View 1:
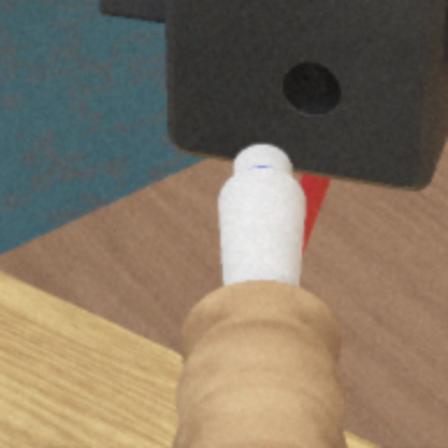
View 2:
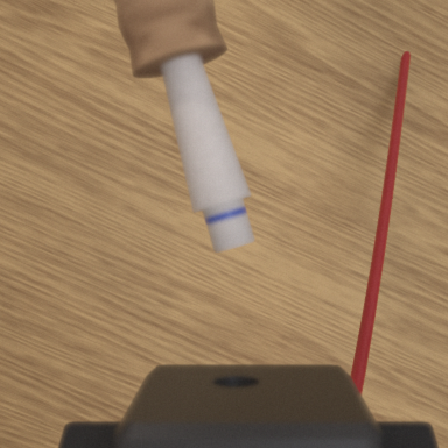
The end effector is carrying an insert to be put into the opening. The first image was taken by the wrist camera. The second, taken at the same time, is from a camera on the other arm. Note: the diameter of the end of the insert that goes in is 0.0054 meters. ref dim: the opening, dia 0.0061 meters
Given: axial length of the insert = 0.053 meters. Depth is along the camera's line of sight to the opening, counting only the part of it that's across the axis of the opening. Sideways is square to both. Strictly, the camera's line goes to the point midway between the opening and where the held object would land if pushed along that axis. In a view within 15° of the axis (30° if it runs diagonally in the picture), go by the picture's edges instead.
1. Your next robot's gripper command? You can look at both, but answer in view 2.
Tilt the insert's tail end 16 degrees right, pivoting on its tip. Move the insert 1.4 mm away from the camera. Then slide it straight in.
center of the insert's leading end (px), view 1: (262, 168)
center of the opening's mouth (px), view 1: (311, 89)
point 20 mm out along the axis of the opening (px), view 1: (254, 192)
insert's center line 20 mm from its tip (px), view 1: (261, 305)
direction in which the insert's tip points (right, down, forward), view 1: [-0.03, -0.51, 0.86]
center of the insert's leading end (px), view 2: (235, 246)
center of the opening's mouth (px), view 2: (236, 381)
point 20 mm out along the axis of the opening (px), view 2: (236, 230)
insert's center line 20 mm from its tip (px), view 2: (191, 98)
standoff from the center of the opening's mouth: 18.0 mm
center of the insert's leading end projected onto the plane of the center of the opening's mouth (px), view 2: (235, 384)
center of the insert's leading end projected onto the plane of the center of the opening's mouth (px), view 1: (313, 78)
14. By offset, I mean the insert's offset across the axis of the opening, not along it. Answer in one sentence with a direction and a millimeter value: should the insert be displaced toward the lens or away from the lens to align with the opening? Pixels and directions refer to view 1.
It should be displaced 1.3 mm away from the lens.
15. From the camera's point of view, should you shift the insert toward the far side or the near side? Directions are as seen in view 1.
The far side
